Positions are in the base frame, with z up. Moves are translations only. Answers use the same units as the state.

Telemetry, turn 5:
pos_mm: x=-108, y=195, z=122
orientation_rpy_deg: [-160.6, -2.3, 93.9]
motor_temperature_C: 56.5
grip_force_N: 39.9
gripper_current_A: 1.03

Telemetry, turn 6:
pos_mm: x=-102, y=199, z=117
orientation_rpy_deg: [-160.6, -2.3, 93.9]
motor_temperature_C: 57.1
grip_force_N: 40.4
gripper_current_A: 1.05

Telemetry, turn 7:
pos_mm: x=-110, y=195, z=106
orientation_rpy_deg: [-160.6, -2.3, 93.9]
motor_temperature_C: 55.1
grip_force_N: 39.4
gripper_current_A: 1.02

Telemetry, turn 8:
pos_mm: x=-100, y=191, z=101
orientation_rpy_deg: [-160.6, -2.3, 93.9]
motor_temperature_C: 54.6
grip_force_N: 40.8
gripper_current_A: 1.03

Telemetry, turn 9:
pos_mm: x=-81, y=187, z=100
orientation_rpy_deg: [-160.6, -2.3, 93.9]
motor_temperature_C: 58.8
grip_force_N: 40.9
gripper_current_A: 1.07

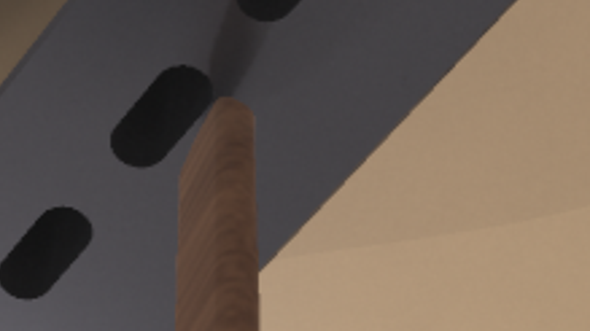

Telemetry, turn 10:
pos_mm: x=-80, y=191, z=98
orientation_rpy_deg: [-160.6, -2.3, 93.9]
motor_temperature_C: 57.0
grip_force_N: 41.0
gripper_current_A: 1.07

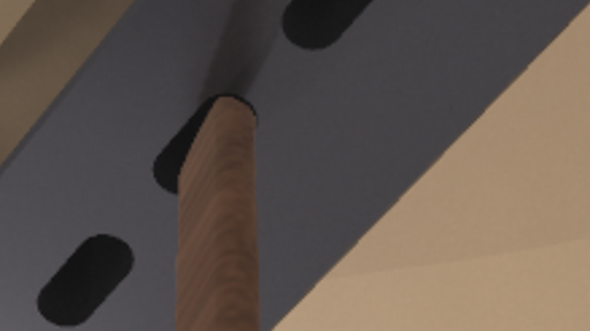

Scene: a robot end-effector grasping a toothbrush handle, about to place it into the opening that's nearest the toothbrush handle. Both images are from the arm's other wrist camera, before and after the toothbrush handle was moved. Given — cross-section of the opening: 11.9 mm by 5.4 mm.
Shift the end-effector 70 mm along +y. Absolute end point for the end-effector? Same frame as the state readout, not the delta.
x=-80, y=261, z=98
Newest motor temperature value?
57.0 C
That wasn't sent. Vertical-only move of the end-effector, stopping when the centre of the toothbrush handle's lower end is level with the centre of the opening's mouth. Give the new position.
x=-80, y=191, z=98
